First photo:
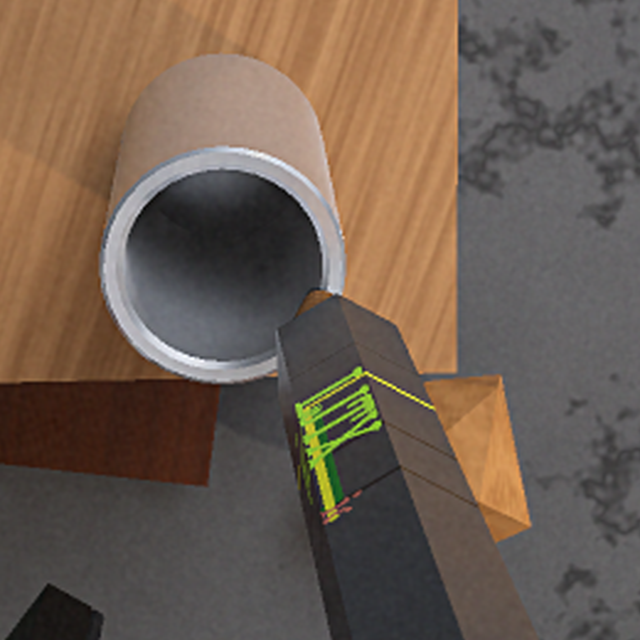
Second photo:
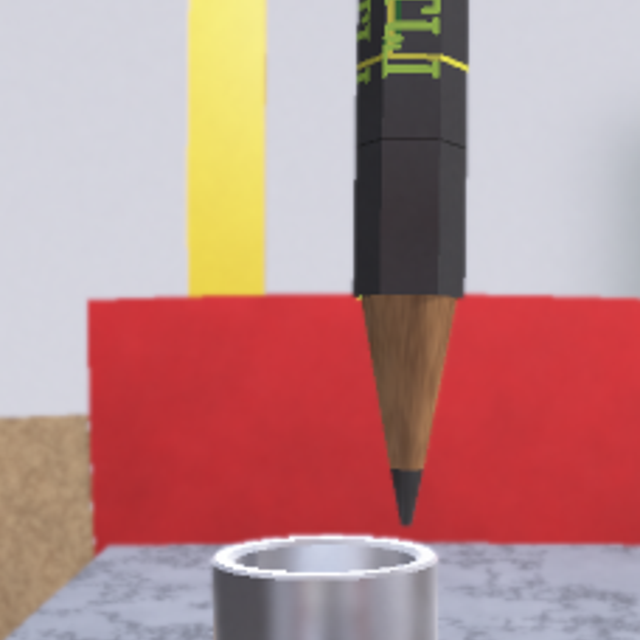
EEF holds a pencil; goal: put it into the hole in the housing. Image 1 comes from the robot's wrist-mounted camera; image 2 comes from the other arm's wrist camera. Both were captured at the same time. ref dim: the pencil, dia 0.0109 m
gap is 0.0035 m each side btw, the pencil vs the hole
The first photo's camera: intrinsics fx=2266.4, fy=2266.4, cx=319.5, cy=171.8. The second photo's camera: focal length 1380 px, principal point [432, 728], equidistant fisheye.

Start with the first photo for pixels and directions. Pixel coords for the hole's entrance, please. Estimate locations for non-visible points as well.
[223, 268]

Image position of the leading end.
[315, 293]

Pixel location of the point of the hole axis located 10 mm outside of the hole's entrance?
[223, 300]

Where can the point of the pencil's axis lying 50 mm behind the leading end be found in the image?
[373, 469]

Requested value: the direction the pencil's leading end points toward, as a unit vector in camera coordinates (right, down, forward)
[-0.08, -0.18, 0.98]

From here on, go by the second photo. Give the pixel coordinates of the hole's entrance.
[324, 554]

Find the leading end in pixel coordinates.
[406, 525]

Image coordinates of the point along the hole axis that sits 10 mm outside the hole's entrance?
[323, 452]

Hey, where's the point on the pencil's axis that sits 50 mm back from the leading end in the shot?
[412, 26]

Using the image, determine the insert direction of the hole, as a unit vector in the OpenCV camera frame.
[-0.01, 0.95, 0.30]

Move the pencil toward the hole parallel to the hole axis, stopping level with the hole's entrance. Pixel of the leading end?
[405, 550]

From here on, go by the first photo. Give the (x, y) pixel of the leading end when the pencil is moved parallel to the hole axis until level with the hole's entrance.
[313, 285]

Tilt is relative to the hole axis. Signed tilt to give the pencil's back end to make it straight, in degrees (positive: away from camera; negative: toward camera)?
+3°

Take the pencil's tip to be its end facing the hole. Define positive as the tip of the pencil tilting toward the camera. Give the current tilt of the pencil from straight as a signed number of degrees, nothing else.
-3

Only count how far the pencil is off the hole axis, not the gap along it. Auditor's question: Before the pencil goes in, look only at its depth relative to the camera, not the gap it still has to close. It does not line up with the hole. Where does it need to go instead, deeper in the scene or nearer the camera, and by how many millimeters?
Nearer the camera, 2.3 mm

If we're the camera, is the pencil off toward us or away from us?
away from us

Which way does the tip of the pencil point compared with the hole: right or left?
Left

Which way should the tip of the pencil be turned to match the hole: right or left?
Right

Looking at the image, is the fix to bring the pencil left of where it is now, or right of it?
The fix is to bring it left.
